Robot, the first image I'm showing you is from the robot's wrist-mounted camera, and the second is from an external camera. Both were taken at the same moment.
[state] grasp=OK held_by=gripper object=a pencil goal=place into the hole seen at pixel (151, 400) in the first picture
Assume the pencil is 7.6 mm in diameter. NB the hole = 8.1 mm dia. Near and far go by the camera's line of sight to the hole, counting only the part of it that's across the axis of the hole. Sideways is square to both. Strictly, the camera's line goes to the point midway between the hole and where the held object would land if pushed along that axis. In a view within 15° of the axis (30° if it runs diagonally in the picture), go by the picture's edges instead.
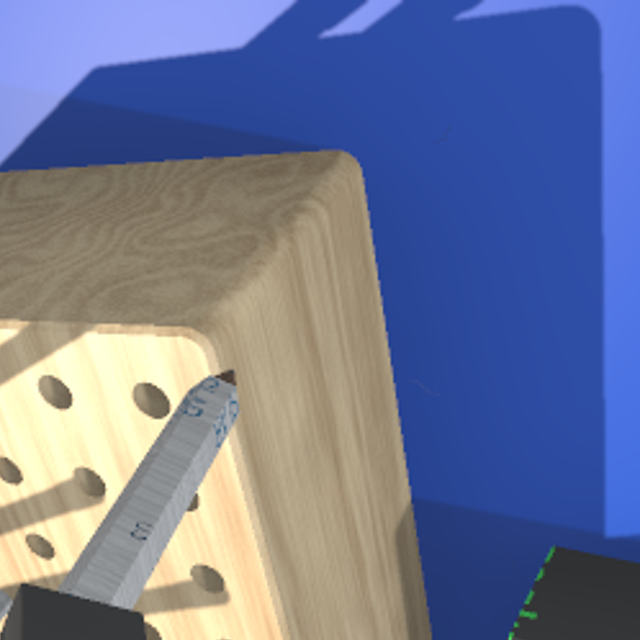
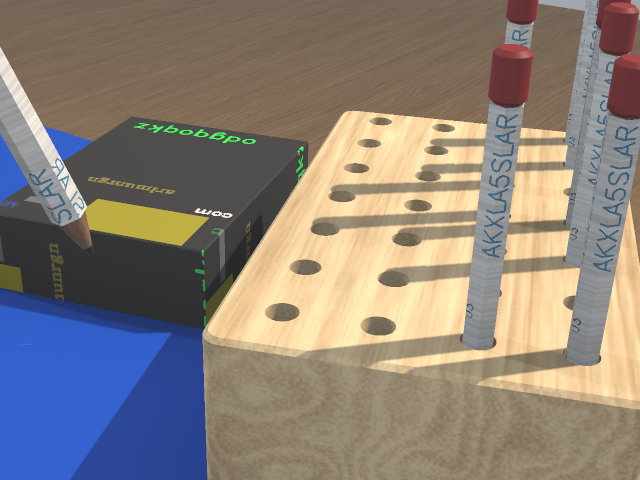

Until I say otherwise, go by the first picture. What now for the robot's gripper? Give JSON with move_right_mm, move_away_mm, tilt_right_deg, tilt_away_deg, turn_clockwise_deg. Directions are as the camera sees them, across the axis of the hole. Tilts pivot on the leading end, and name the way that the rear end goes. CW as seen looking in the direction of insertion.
{"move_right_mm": -7.0, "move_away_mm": 40.8, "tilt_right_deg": -3, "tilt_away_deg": 20, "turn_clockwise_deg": 0}
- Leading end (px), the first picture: (231, 371)
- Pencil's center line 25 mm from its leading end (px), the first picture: (186, 447)
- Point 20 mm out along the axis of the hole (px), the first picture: (94, 469)
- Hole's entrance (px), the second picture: (282, 312)
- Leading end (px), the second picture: (92, 255)
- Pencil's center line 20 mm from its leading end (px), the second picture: (47, 175)
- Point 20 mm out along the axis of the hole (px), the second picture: (282, 234)
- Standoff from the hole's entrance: 21.8 mm
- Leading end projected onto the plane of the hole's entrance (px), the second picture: (100, 345)
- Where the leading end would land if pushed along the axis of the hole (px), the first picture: (298, 288)
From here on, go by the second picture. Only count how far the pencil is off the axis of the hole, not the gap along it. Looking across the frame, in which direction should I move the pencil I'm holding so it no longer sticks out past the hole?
To the right.
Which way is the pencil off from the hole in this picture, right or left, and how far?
Left, 40.2 mm
